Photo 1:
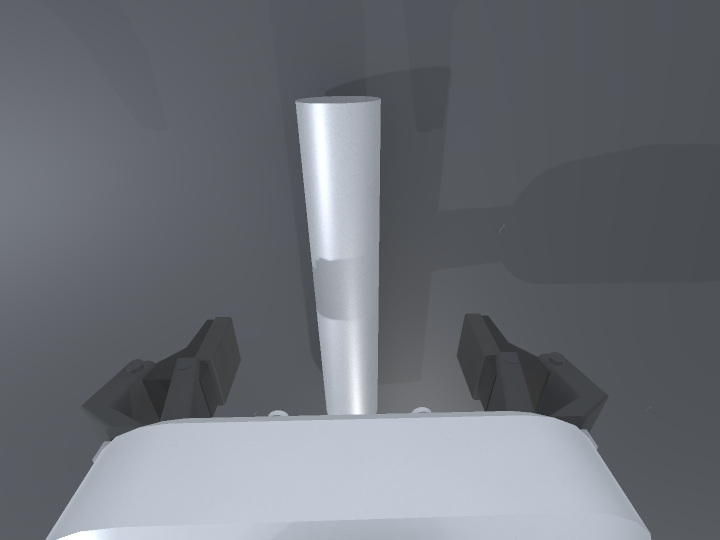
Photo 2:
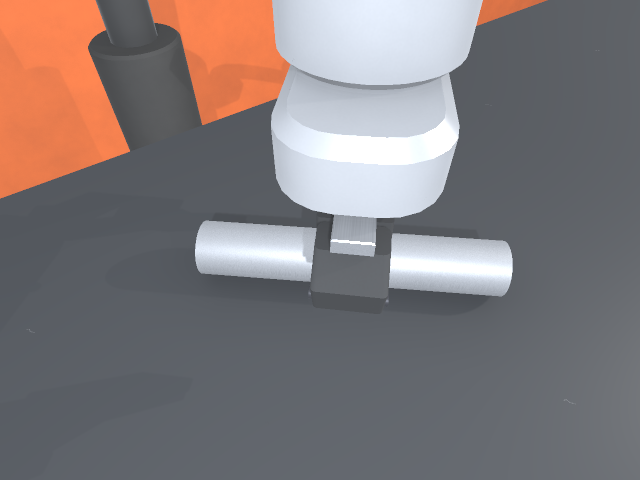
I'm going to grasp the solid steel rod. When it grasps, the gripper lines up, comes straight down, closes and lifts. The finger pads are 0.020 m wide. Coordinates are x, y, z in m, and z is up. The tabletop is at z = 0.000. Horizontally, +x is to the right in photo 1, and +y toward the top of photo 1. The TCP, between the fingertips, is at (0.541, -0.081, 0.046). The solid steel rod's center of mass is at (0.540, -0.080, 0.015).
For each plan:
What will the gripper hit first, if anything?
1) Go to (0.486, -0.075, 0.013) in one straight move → The solid steel rod
